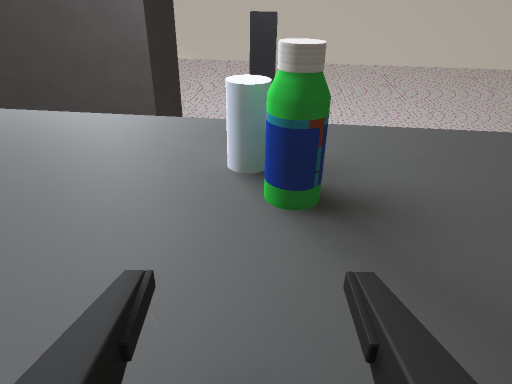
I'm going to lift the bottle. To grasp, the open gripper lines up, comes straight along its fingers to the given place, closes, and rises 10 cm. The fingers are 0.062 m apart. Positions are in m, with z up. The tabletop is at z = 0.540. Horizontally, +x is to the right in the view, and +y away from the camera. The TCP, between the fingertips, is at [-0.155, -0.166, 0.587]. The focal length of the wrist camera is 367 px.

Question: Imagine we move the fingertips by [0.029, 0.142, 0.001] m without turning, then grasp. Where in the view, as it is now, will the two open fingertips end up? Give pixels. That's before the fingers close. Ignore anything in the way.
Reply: [250, 131] and [343, 132]

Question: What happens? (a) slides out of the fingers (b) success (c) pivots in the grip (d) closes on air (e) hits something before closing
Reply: b

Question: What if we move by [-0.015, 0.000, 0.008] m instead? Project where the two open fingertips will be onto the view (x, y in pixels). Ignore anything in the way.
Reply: [104, 257] and [300, 259]

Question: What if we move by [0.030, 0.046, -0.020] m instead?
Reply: [249, 243] and [382, 245]

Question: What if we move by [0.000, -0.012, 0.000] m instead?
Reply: [144, 305] and [353, 306]

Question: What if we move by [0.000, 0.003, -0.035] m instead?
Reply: [167, 342] and [330, 343]

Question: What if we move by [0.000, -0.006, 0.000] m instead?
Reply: [150, 291] and [348, 292]

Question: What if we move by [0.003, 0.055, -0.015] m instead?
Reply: [192, 224] and [322, 225]

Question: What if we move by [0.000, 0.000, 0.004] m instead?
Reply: [153, 269] and [345, 271]

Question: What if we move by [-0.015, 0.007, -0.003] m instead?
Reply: [116, 269] and [294, 271]
